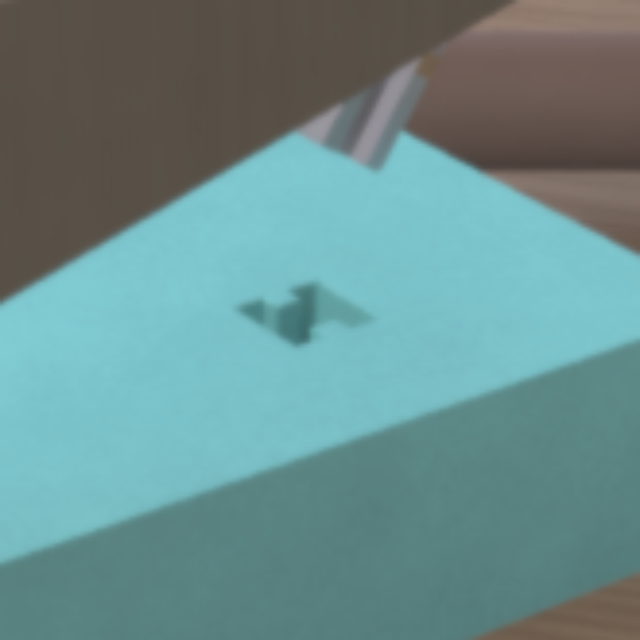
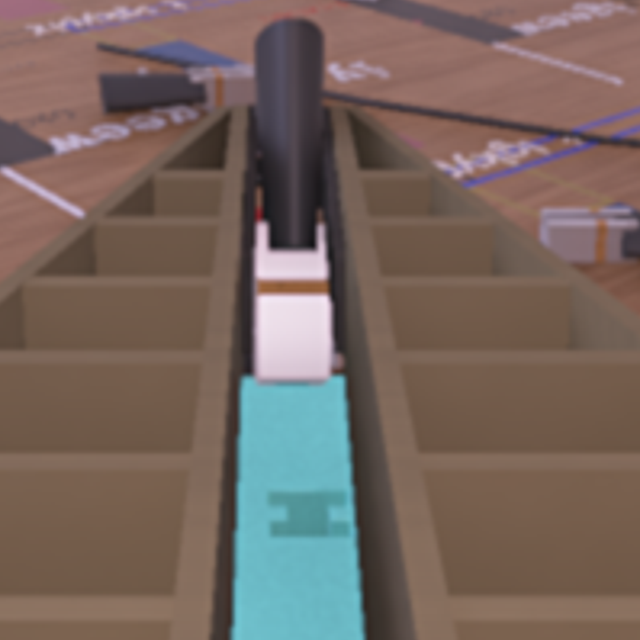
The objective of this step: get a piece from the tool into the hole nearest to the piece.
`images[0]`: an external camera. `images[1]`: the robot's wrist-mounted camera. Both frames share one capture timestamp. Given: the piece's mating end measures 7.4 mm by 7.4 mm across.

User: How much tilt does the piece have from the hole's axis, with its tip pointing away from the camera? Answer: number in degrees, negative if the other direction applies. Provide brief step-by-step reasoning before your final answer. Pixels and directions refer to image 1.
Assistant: If it were straight, the piece would be seen about 66° from end-on
It's seen about 88° from end-on
Its rear end leans 88 - 66 = 22° further from the camera, so its tip points nearer to the camera
Answer: -22
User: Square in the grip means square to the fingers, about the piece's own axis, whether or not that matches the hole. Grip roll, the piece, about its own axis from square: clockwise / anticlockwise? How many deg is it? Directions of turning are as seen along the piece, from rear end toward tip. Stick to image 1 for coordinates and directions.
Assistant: 3° anticlockwise
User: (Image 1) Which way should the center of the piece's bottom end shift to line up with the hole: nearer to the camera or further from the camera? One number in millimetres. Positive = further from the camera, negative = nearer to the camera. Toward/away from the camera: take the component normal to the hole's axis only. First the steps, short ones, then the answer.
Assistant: Image 1: tip at [321, 144], hole at [306, 312]
Image 2: tip at [292, 383], hole at [309, 512]
Let g be the gap along the axis, d the offset away from image 1's camera, and s the offset to the right in image 1
s ≈ 1.1 mm
In image 1 it looks 13.6 mm out along the axis: 0.89 g + 0.45 d = 13.6
In image 2 it looks -1.9 mm across the axis (right is positive): -0.82 d + 0.57 s = -1.9
Solving: g = 13.7 mm, d = 3.1 mm
Answer: -3.1
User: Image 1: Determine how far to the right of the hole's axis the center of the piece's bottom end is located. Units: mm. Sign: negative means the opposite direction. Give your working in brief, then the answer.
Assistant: Tip at [321, 144], hole at [306, 312]
Gap along the axis ≈ 13.7 mm
Pushed straight in, it lands at [319, 296]
Its miss has a component of 12.9 px to the right
Scale that way ≈ 12.26 px/mm
Offset = 12.9 / 12.26 = 1.1 mm
Answer: 1.1
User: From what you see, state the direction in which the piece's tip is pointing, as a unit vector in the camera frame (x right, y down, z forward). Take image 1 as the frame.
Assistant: [-0.46, 0.89, 0.04]
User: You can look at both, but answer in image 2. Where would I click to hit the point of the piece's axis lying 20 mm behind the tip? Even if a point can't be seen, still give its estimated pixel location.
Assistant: [290, 195]
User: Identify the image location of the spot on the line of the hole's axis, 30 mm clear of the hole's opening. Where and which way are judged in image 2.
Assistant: [311, 250]
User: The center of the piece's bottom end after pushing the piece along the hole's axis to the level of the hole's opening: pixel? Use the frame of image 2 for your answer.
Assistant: [291, 498]
